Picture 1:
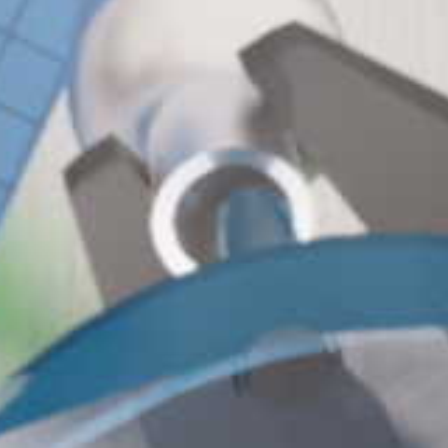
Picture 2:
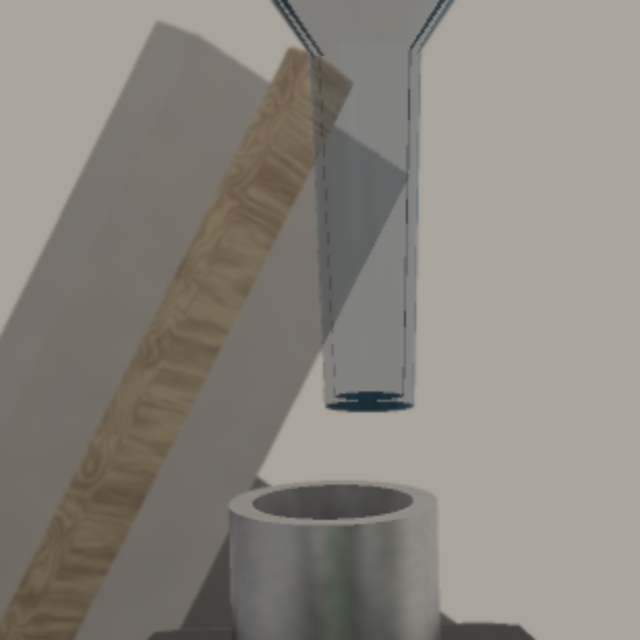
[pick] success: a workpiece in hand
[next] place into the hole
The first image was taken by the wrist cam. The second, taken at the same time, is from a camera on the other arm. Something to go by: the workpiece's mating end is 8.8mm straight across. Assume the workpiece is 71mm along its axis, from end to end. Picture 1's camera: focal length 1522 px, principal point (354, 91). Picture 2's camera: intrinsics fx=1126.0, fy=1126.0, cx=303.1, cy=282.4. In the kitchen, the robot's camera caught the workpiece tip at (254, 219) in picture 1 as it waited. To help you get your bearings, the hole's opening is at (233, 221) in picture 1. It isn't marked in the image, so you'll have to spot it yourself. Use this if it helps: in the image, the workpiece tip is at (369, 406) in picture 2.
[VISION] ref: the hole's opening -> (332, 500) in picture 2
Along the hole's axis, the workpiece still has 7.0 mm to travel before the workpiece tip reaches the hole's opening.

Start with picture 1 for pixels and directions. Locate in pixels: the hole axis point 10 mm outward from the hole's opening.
(241, 266)
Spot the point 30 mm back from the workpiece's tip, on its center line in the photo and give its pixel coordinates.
(291, 383)
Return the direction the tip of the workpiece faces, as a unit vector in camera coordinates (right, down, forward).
[-0.16, -0.34, 0.93]
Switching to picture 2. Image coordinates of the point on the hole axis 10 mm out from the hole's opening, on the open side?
(329, 371)
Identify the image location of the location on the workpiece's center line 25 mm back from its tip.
(365, 86)
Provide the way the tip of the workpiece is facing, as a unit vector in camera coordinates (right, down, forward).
[0.02, 1.00, 0.03]
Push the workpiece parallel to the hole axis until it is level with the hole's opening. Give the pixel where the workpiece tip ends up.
(371, 494)
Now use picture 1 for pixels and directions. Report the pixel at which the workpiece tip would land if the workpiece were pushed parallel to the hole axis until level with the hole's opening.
(248, 189)
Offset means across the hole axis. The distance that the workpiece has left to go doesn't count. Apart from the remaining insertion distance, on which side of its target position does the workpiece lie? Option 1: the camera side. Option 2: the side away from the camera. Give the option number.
1
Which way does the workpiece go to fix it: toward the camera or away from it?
Away from the camera, 3.1 mm.
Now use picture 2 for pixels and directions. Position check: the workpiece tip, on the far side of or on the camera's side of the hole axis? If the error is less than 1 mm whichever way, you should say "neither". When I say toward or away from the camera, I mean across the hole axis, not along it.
Far side
